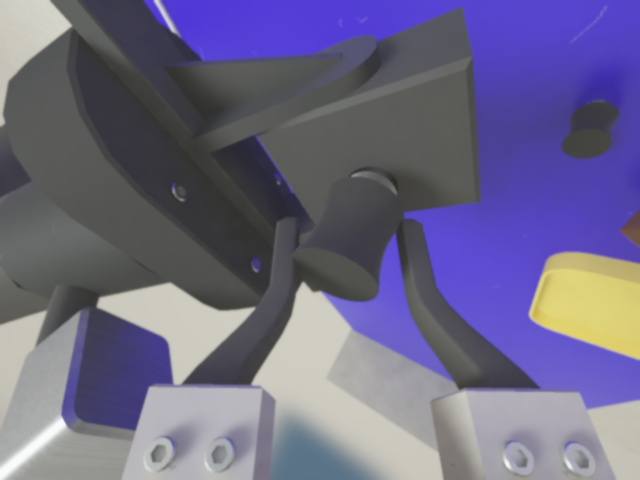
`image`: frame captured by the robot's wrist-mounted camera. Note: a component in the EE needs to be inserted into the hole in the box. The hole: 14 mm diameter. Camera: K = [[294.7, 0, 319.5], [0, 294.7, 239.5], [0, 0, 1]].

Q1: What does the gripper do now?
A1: Tilt the component's back end 12° to the right, pivoting on its tip. Shift the component 1.6 mm further from the camera. Then guide it straight in.
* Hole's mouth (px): [371, 187]
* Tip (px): [371, 191]
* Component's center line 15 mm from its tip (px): [352, 234]
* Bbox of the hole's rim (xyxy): [345, 166, 398, 205]
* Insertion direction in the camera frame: [0.20, -0.79, 0.57]
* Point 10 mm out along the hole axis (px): [367, 214]
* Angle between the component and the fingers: 23°
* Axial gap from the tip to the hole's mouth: 3.2 mm
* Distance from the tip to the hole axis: 1.7 mm
